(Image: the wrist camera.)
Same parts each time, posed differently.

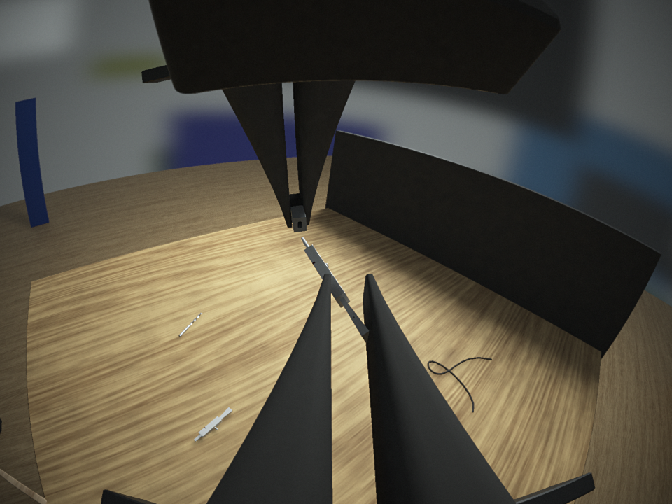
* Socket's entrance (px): (299, 224)
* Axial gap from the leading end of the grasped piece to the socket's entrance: 10.6 mm

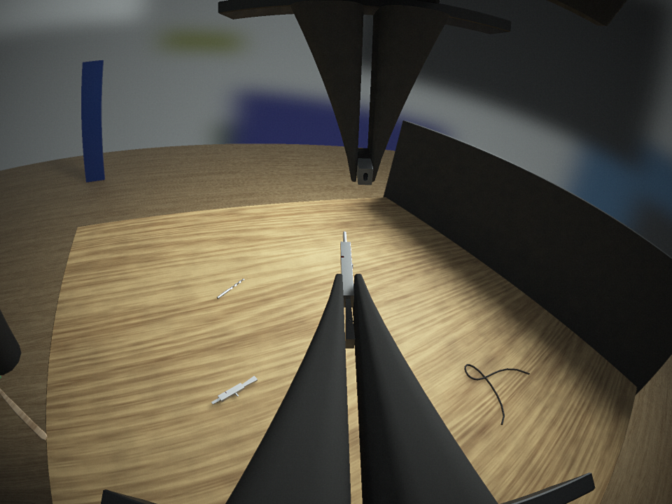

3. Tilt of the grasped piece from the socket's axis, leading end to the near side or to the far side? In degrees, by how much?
Far side, 1°

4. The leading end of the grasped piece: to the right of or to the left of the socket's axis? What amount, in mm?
Left, 12.3 mm
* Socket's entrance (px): (365, 176)
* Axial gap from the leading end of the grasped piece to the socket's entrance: 11.2 mm

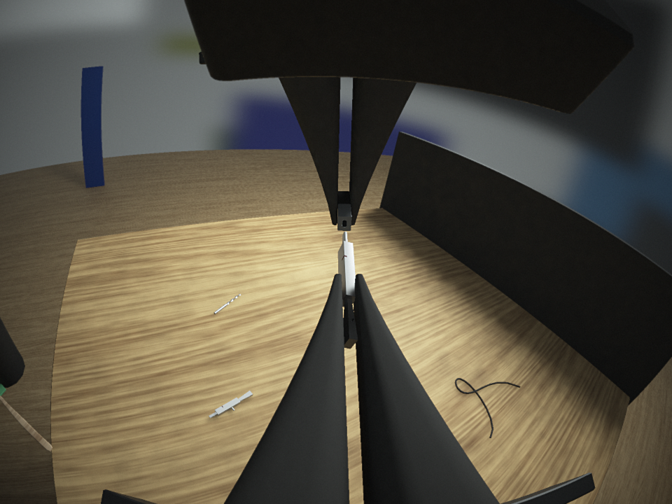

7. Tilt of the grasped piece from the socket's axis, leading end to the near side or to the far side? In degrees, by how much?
0°

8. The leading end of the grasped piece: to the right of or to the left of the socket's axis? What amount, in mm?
Left, 0.3 mm
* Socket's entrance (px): (344, 223)
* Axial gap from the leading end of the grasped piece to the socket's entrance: 4.8 mm
